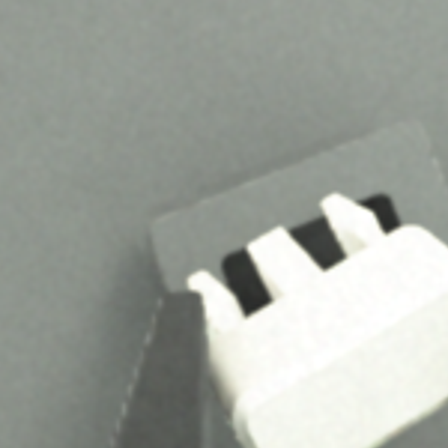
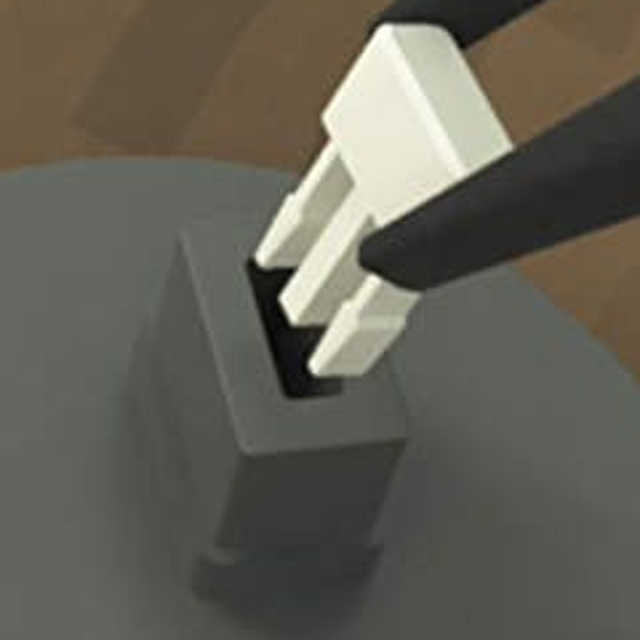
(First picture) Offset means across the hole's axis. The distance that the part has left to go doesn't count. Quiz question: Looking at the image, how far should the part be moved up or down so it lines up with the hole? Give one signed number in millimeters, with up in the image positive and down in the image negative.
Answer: +0.7 mm
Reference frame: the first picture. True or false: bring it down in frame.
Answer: False
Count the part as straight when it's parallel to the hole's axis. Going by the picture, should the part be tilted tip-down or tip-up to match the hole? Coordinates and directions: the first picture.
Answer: tip-down
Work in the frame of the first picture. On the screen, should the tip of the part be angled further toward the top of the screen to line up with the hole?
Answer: No
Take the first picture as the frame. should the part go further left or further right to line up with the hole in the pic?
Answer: further right
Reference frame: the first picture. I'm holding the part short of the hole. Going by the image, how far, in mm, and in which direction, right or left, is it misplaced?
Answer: 4.9 mm, left
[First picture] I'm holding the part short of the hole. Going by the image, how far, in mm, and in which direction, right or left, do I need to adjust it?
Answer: 4.9 mm, right
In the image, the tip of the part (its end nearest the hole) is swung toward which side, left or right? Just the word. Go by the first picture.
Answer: left
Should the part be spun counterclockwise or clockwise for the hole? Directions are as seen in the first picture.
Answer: Clockwise
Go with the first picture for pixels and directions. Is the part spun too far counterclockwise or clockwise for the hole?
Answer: Counterclockwise
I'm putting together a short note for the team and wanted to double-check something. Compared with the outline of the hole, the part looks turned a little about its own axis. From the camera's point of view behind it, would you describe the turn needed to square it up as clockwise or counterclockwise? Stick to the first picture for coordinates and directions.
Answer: Clockwise
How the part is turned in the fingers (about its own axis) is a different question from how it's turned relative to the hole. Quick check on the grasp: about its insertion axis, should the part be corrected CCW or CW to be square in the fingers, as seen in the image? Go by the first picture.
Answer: CW
